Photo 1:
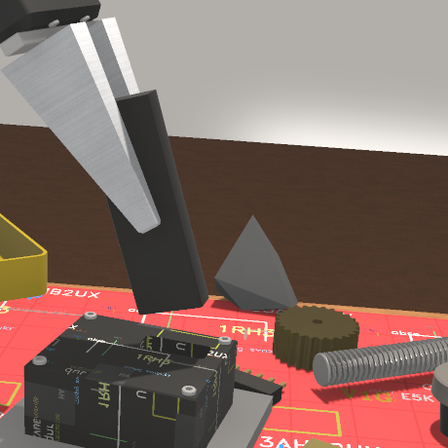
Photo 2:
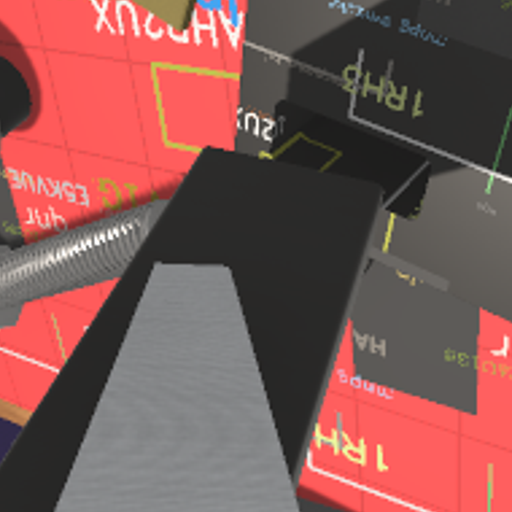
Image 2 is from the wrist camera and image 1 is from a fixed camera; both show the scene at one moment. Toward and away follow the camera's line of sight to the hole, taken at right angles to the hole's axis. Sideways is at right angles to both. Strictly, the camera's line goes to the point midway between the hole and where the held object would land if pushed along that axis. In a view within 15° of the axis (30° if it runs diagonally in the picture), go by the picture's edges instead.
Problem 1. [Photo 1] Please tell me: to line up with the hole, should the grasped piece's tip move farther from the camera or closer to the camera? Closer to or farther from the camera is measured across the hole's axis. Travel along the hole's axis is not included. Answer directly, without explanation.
Farther
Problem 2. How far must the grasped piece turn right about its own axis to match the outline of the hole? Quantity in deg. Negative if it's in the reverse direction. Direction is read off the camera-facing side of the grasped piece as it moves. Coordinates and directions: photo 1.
-1
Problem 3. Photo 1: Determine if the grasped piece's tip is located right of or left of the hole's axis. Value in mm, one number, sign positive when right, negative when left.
-1
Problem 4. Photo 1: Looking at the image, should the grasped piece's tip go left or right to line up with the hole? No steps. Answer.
Right
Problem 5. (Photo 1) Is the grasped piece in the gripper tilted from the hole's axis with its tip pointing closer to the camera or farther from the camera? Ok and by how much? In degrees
Closer, 3°
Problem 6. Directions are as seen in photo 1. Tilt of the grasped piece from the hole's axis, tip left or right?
Right
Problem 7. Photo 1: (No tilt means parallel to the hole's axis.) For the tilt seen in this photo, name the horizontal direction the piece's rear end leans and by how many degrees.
Left, 17°
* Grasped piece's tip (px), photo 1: (174, 306)
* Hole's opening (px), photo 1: (174, 346)
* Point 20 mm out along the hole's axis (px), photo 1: (176, 310)
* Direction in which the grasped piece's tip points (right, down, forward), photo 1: [0.24, 0.92, 0.30]
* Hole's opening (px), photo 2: (346, 159)
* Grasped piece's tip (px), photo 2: (287, 196)
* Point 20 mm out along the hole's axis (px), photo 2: (295, 204)
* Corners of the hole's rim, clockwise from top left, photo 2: (276, 96), (433, 159), (417, 223), (268, 159)
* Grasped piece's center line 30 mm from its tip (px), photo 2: (242, 293)
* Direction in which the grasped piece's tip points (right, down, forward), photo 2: [0.28, -0.58, 0.77]
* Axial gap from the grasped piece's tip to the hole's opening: 24 mm
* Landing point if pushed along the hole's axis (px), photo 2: (350, 141)
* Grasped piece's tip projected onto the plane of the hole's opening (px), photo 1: (171, 350)
